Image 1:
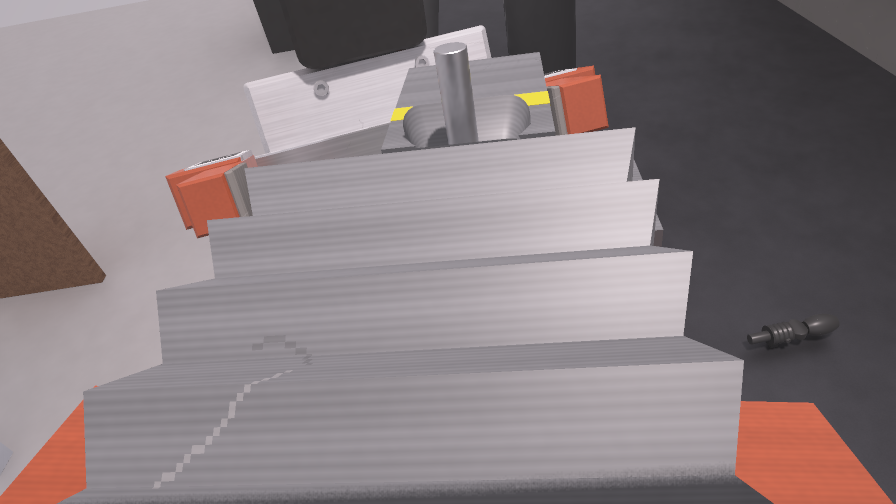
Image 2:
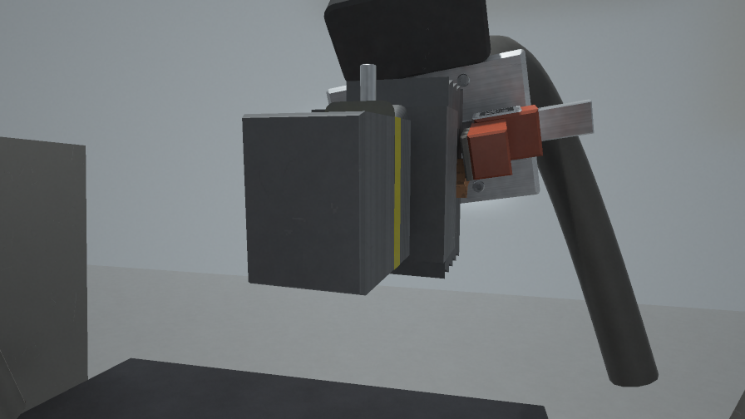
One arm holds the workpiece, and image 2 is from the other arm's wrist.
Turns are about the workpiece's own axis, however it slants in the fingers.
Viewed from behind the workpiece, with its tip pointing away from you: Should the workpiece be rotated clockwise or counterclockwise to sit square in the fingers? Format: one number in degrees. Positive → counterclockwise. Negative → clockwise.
-9

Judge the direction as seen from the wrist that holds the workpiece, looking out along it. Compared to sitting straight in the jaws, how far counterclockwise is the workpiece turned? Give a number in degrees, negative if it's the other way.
9

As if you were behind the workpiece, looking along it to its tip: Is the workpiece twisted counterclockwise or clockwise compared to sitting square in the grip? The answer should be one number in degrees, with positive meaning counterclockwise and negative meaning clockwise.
9
